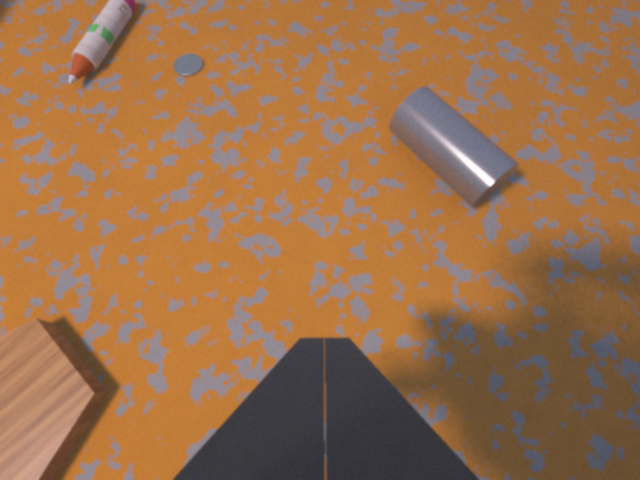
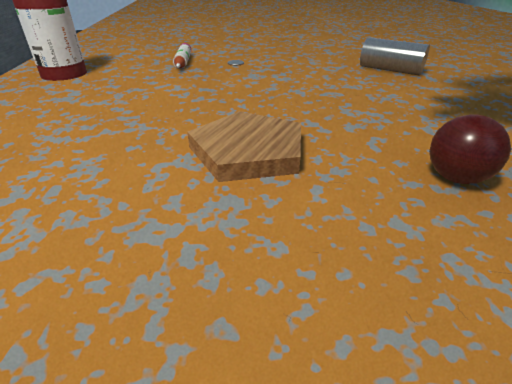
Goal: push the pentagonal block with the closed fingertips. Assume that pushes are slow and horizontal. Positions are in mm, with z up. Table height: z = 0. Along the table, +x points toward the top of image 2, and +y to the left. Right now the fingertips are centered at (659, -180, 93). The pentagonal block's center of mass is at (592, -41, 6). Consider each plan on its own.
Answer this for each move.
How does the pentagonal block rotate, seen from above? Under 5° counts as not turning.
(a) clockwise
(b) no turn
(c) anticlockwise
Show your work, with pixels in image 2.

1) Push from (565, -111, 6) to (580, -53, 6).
Center of mass: (249, 143)
Path: (357, 163) to (265, 151)
Looking along the push, its line passes 8 mm left of the center of mass.
Pushing on the left turns it clockwise.
Answer: a

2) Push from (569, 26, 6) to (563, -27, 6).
Center of mass: (249, 143)
Path: (146, 160) to (226, 165)
Looking along the push, its line passes 31 mm right of the center of mass.
Pushing on the right turns it counterclockwise.
Answer: c
